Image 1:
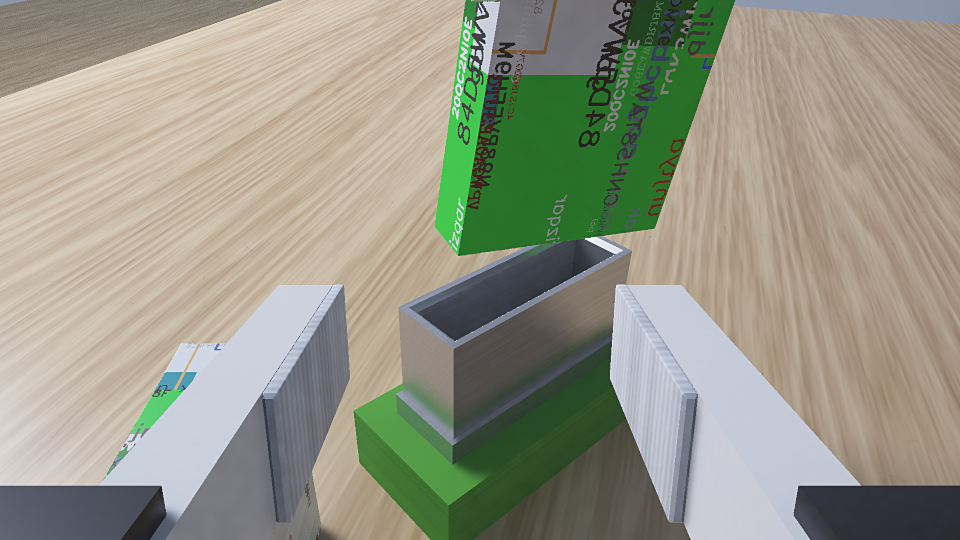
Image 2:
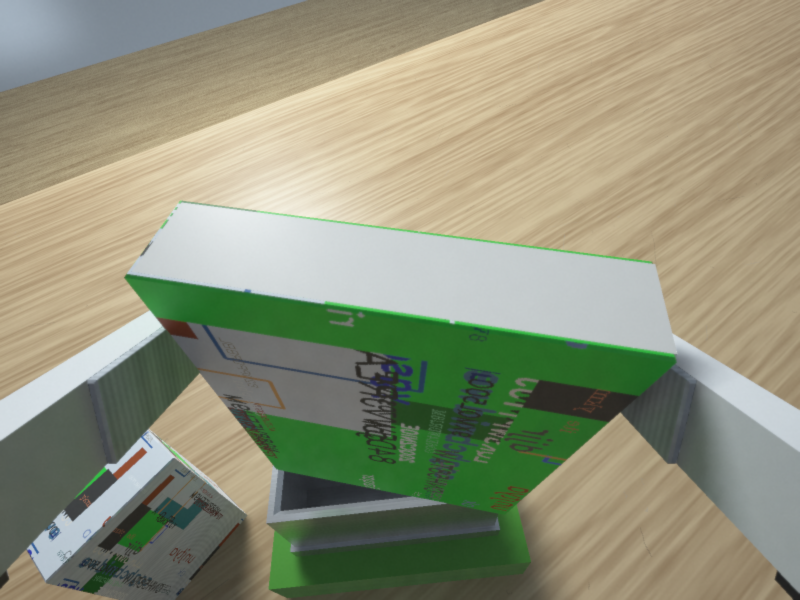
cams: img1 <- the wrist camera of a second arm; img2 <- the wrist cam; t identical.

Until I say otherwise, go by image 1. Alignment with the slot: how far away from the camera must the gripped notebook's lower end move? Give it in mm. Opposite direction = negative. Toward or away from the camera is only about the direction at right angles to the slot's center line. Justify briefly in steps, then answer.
Image 1: bottom at [550, 228], slot at [523, 276]
Image 2: bottom at [391, 465], slot at [381, 472]
Let g be the gap along the axis, d the offset away from image 1's camera, and s the offset to the right in image 1
s ≈ 8.1 mm
In image 1 it looks 17.9 mm out along the axis: 0.83 g + 0.55 d - 0.01 s = 17.9
In image 2 it looks 4.5 mm across the axis (right is positive): 0.9 d + 0.43 s = 4.5
Solving: g = 20.9 mm, d = 1.1 mm
So: -1.1

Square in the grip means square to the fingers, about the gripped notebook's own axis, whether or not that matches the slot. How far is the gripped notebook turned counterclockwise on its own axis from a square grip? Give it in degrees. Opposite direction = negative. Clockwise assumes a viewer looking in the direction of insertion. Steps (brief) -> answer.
Across its bottom, its midline runs from [446, 241] to [638, 217]
Square in the fingers, that would run from [457, 253] to [625, 208]
So it's rolled about 10° clockwise
So: -10

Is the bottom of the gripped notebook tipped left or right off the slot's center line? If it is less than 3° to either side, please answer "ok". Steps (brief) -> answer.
Bottom at [550, 228]
50 mm back along its center line: [584, 92]
If it were straight, that would be at [563, 90]
The difference has a component of 21.2 px right
At about 3.18 px/mm, that's 21.2 / 3.18 = 6.7 mm
Its top leans asin(6.7 / 50) = 8° that way, so its bottom points left
So: Left

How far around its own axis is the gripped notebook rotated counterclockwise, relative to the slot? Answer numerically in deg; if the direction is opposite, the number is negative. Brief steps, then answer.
Across its bottom, its midline runs from [446, 241] to [638, 217]
Matched to the slot, that would run from [463, 258] to [619, 204]
So it's rolled about 15° clockwise
So: -15

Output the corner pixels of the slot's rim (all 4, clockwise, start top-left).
[416, 307], [577, 230], [616, 250], [455, 336]

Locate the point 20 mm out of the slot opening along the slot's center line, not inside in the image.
[527, 230]

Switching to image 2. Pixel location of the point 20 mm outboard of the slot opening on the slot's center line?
[375, 453]

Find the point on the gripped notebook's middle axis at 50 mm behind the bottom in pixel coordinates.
[391, 413]

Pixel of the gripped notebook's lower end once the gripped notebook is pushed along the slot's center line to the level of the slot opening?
[397, 483]

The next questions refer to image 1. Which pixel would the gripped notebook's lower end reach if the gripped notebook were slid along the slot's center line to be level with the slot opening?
[545, 277]
